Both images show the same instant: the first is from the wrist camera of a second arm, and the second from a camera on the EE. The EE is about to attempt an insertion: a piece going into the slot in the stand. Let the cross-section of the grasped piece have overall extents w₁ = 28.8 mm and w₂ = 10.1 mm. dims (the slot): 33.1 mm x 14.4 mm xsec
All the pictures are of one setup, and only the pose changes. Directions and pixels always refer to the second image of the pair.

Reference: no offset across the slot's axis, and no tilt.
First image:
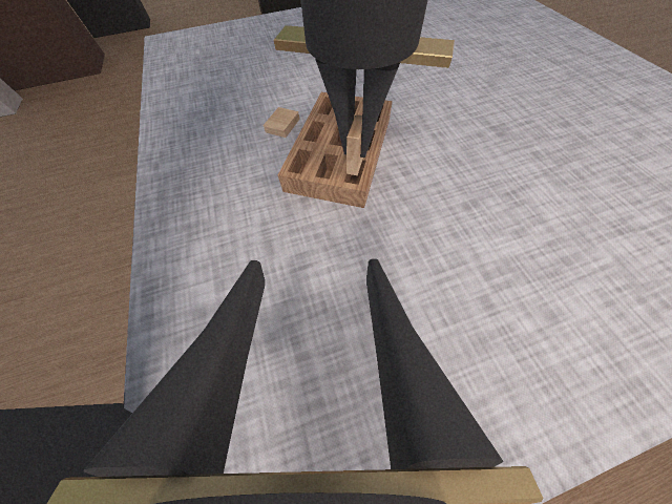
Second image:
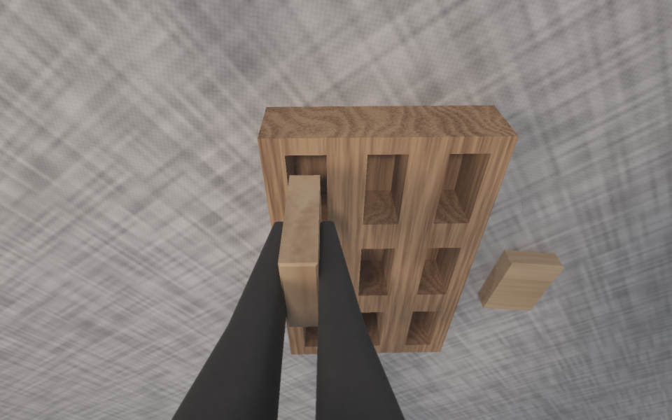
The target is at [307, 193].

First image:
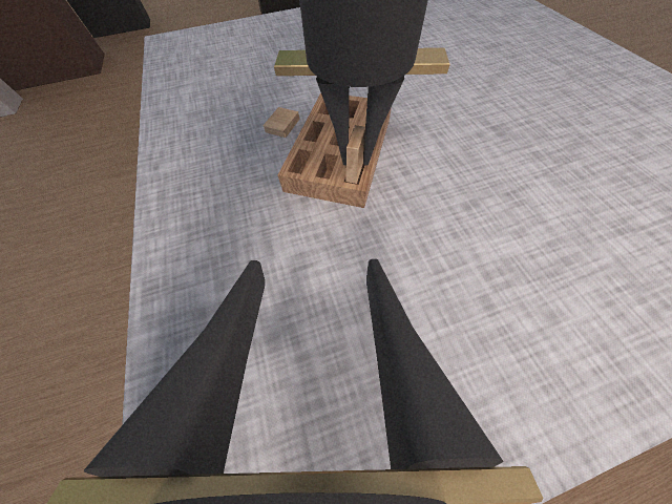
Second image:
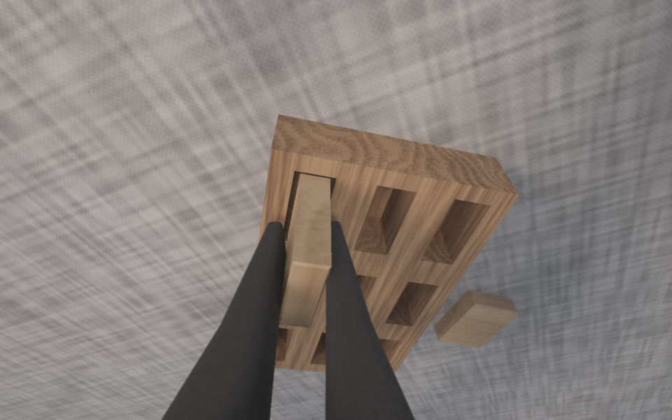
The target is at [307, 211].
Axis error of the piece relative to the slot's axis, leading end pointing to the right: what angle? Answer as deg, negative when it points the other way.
0.0
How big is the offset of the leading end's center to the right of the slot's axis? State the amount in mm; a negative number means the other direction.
0.1
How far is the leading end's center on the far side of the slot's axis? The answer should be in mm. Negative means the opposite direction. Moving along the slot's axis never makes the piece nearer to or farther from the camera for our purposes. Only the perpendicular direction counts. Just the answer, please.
-2.1
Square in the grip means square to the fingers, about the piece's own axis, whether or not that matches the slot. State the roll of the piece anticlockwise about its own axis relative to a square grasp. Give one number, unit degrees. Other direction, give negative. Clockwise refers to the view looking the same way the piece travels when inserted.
-13.0
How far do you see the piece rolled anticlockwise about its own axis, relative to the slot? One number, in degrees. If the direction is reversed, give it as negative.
0.0
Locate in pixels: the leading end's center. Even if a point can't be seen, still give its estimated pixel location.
[307, 207]
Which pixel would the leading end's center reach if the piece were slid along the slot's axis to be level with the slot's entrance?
[307, 206]

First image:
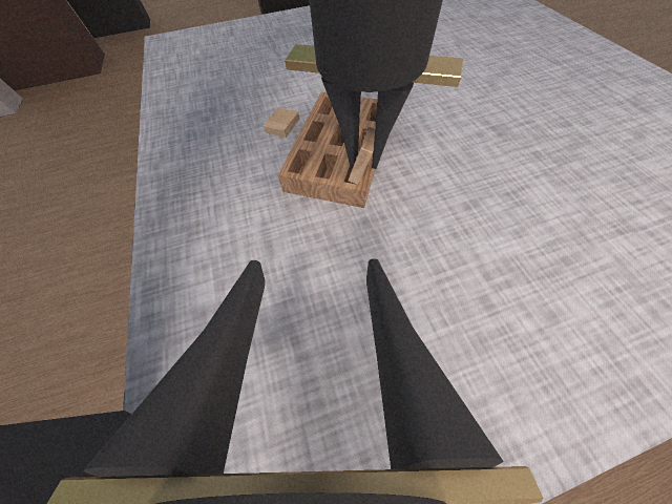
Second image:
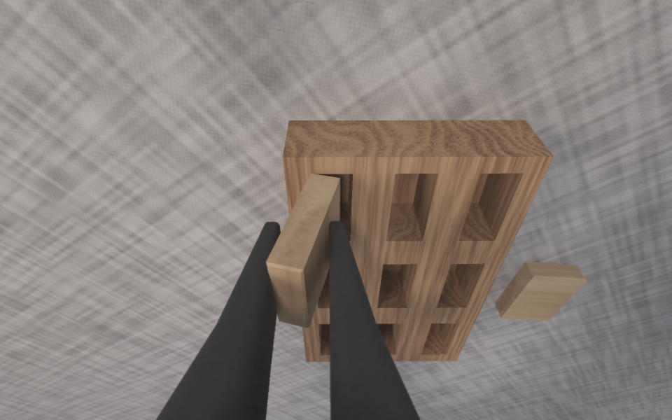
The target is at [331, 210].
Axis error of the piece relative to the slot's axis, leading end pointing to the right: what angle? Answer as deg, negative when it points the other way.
14.9
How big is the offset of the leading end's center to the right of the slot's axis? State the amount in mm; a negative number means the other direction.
-1.9
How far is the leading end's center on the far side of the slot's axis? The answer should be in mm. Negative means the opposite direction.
-3.3
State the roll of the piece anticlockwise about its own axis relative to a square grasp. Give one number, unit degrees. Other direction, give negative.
0.2
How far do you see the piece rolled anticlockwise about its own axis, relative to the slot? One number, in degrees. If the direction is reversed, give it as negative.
0.0
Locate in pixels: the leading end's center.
[326, 206]
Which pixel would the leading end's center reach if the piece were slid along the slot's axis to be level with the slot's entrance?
[326, 203]

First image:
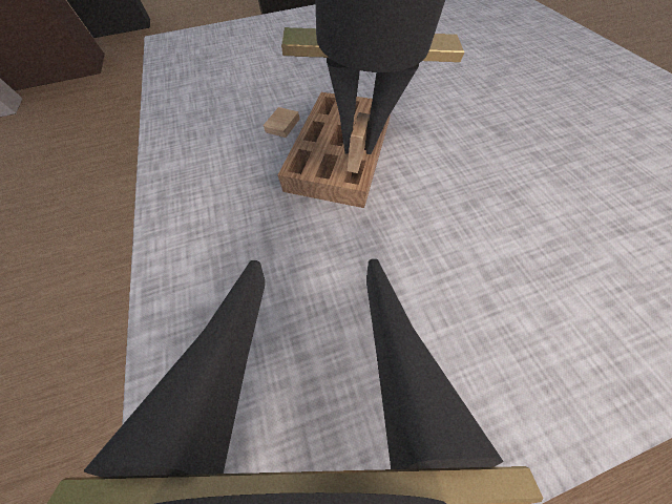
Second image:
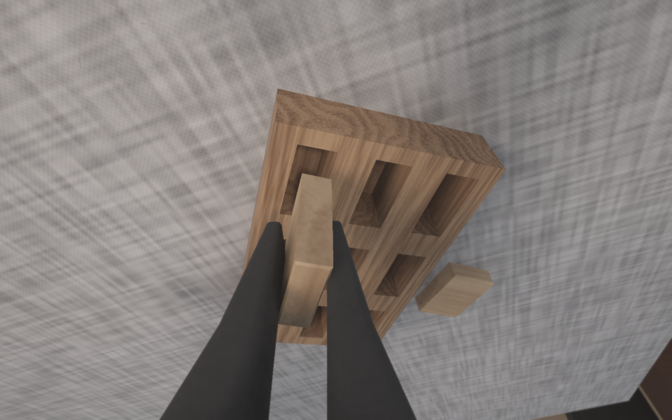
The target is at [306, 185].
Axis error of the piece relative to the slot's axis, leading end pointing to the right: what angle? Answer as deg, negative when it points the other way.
4.0
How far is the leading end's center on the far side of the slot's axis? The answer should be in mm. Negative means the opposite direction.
2.8
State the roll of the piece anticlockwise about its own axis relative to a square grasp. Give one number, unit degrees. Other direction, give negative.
-15.0
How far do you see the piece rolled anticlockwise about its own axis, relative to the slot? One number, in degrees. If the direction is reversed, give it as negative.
1.2
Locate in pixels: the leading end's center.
[307, 207]
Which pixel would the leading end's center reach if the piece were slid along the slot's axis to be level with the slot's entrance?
[307, 190]

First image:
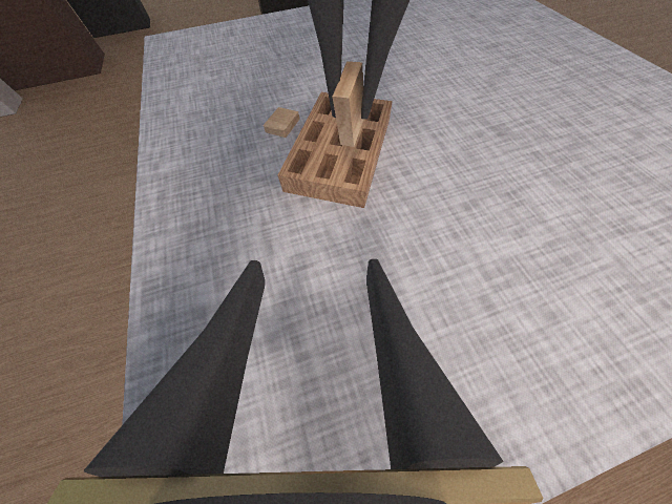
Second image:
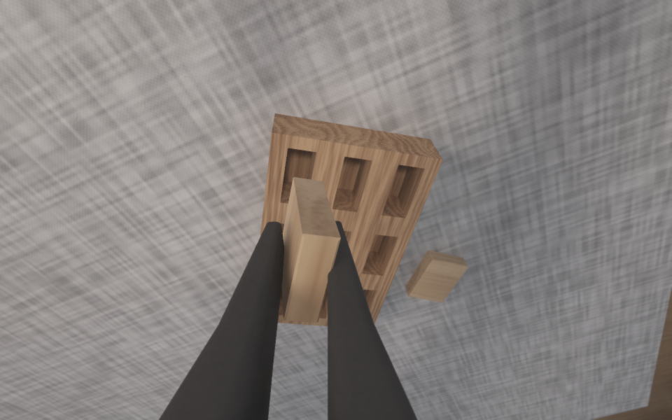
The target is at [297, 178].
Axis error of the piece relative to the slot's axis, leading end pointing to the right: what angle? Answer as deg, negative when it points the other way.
-4.7
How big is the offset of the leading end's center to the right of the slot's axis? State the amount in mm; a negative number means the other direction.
1.5
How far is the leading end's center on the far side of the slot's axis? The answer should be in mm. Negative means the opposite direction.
-19.4
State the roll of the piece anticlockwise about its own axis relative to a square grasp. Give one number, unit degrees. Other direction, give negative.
-13.3
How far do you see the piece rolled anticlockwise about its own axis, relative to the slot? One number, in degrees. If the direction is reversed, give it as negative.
-2.6
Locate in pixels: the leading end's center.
[300, 214]
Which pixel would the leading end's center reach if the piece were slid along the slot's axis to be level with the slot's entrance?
[301, 144]

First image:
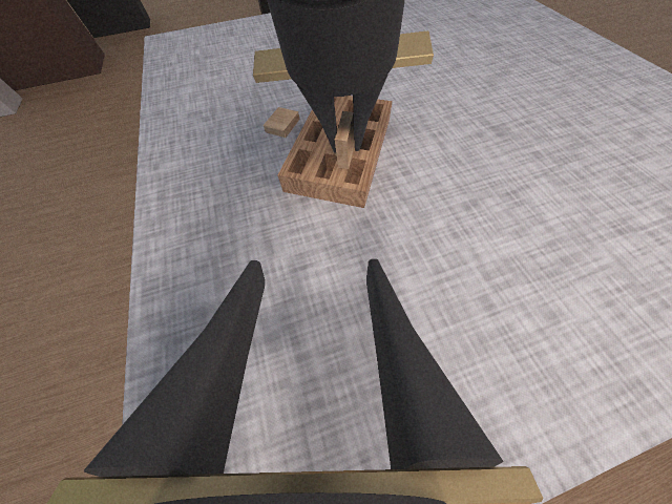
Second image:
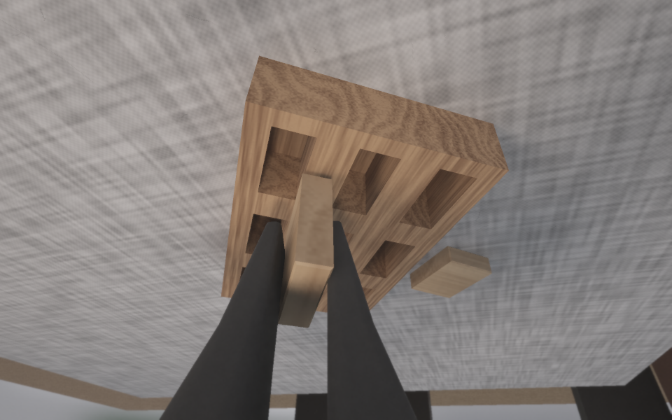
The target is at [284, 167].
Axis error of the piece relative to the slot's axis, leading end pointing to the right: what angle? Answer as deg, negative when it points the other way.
-1.1
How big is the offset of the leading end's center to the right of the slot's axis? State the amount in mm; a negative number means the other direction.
9.9
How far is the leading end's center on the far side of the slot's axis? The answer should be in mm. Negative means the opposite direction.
11.1
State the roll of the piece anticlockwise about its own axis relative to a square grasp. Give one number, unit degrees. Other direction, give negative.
-15.4
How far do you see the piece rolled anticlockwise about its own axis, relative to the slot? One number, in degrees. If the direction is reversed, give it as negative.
1.4
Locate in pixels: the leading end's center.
[308, 207]
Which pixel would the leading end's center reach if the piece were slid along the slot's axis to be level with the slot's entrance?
[309, 191]
